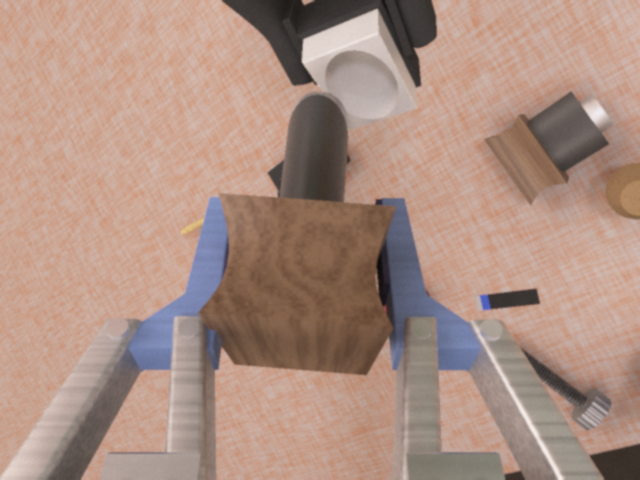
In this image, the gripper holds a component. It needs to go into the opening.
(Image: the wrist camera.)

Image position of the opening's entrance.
[362, 87]
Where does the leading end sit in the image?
[319, 117]
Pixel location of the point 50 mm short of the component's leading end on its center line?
[304, 279]
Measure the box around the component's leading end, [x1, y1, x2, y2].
[293, 91, 346, 140]
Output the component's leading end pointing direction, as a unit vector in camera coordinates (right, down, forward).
[0.08, -0.91, 0.40]
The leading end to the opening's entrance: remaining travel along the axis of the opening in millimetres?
8.5 mm
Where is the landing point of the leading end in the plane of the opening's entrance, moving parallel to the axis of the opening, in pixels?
[320, 96]
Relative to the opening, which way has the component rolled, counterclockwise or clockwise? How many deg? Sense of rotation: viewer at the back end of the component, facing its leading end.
Clockwise, 29°
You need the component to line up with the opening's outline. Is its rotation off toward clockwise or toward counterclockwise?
It's off toward clockwise.
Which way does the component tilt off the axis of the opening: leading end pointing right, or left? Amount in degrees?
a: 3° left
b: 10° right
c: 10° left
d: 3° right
d
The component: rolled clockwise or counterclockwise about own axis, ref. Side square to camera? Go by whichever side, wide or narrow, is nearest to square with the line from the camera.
Counterclockwise
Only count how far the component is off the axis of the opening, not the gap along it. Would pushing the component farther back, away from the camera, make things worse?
Yes
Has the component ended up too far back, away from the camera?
Yes
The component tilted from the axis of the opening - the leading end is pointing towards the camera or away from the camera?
Towards
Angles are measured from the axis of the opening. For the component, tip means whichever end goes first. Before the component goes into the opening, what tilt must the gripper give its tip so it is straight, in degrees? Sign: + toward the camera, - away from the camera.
-7°
